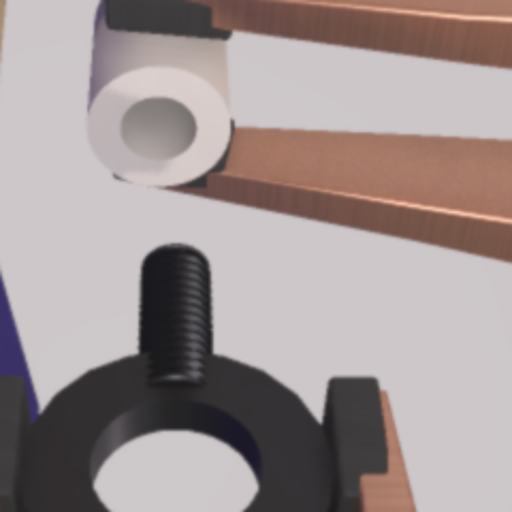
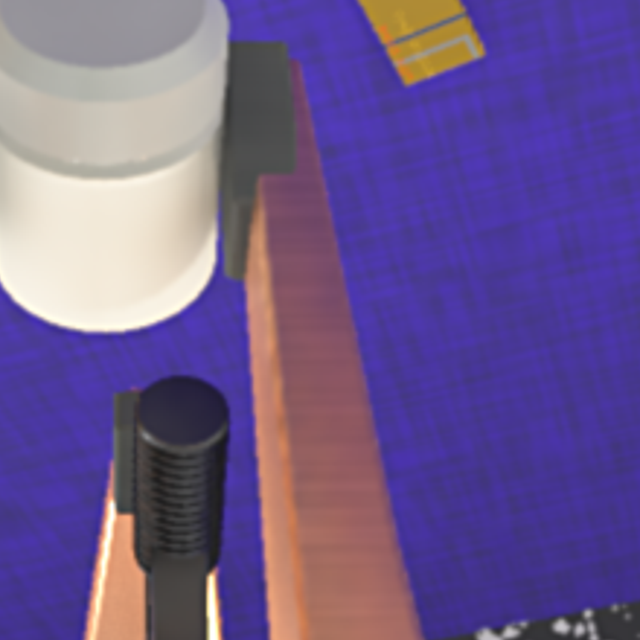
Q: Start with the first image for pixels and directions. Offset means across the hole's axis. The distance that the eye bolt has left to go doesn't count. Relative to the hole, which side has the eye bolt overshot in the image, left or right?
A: Right

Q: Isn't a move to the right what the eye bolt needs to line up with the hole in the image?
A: No

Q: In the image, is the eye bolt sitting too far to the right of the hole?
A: Yes

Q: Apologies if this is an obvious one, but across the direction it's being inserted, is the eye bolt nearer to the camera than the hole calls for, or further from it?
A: further

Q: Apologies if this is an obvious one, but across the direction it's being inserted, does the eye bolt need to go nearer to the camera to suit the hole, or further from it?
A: nearer

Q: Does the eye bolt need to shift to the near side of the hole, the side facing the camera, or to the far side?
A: near
